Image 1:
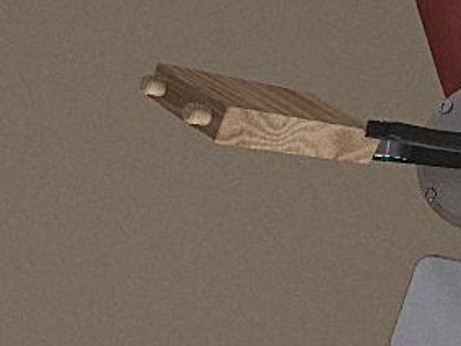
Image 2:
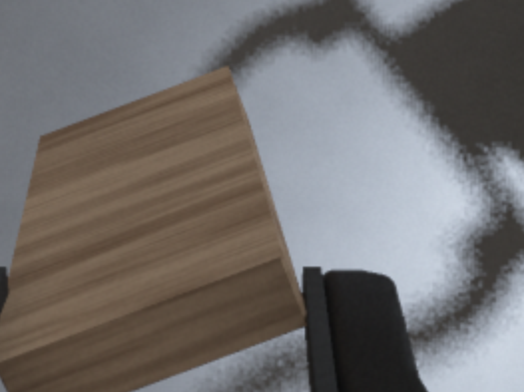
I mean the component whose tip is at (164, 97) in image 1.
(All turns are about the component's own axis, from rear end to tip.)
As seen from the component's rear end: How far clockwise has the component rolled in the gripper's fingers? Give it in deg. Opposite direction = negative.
-20

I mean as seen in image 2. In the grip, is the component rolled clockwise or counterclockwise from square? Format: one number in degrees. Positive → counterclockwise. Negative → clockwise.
20

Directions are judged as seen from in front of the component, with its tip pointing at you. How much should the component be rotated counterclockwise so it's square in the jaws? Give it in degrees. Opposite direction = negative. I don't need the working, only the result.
20

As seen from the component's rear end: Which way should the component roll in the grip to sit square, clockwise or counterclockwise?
clockwise
